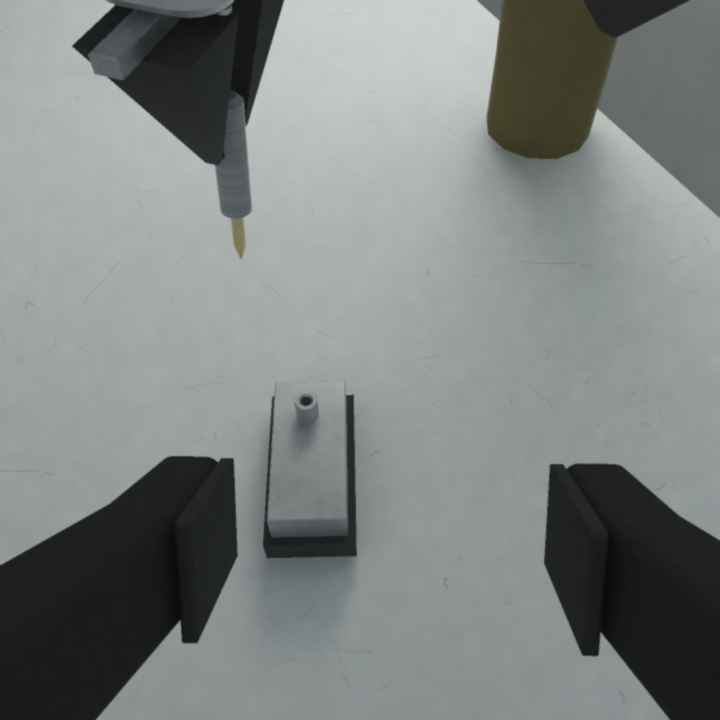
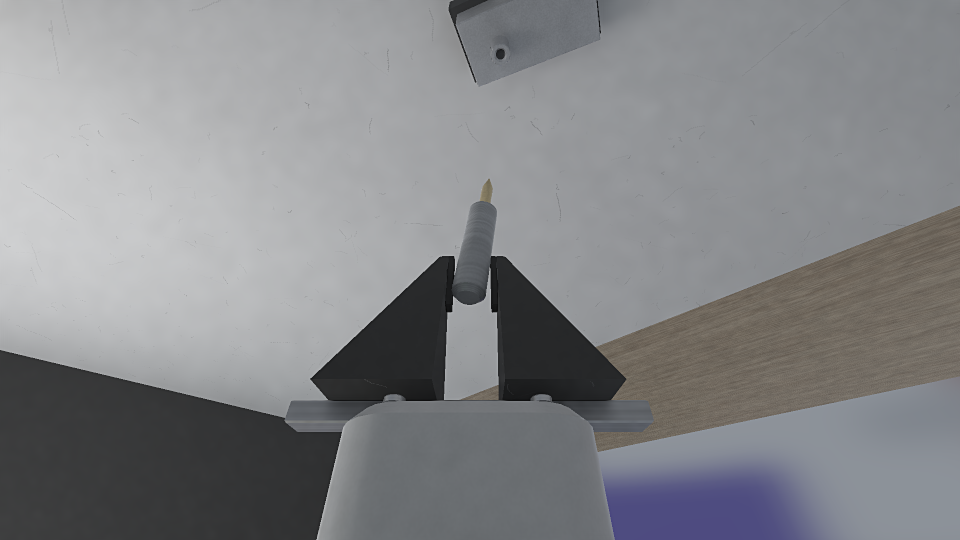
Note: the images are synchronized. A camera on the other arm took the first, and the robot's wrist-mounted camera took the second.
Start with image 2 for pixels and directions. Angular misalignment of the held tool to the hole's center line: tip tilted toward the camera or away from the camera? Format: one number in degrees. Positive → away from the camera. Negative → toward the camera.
+1

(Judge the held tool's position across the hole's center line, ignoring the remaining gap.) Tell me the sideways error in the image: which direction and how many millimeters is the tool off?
Left, 9.6 mm

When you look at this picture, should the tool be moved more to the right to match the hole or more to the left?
right

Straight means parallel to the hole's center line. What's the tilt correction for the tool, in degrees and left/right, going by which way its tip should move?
7° left

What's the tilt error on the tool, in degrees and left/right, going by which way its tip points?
7° right

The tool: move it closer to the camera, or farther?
Closer

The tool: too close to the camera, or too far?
Too far

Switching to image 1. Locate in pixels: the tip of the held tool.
(241, 258)

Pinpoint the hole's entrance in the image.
(305, 400)

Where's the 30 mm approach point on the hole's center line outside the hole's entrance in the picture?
(301, 364)

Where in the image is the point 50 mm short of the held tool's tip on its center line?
(230, 148)

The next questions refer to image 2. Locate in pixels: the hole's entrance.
(500, 54)

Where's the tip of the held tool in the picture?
(489, 179)

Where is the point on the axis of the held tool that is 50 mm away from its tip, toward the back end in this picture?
(475, 256)

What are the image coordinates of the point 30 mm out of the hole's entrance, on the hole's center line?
(502, 76)

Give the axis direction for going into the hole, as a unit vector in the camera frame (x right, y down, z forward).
[0.00, -0.76, 0.65]

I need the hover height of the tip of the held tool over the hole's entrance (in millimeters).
82.5 mm

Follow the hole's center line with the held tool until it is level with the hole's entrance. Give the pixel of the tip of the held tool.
(486, 99)

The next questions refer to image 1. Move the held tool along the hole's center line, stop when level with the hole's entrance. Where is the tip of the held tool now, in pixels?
(265, 374)

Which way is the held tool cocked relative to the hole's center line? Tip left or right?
left

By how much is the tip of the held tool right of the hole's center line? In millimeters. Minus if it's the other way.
-17.6

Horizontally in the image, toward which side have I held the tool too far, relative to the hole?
The left.
